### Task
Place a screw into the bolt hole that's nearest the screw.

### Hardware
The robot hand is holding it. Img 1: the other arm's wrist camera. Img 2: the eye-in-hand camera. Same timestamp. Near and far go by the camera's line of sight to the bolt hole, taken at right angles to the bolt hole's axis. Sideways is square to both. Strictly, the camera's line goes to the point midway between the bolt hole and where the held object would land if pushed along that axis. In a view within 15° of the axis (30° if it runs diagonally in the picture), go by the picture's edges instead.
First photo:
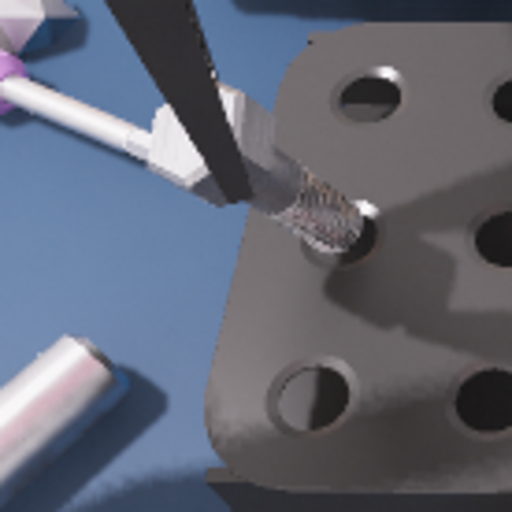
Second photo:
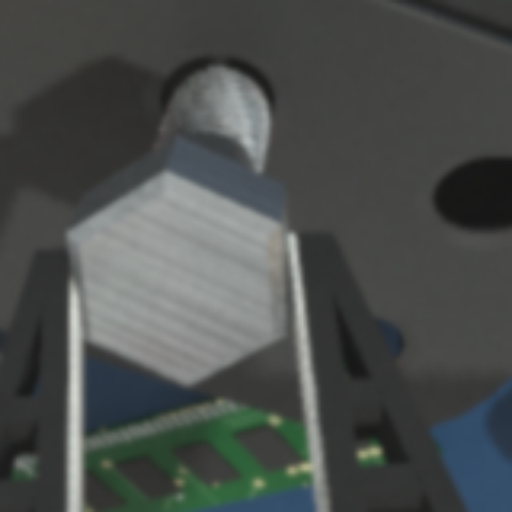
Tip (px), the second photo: (218, 115)
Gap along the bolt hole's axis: 2.1 mm
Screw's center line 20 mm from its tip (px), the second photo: (201, 184)
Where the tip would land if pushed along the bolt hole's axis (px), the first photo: (341, 233)
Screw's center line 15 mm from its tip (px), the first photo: (293, 197)
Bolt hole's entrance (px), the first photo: (343, 234)
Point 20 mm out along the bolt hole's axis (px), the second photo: (205, 227)
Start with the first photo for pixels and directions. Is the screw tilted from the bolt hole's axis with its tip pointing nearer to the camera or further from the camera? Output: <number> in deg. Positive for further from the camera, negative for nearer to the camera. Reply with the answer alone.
0
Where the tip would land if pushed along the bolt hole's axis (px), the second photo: (220, 103)
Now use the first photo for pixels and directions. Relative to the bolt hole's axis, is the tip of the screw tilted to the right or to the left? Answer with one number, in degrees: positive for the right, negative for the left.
21
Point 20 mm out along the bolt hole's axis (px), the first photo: (315, 175)
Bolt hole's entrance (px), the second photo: (216, 105)
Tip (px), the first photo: (339, 228)
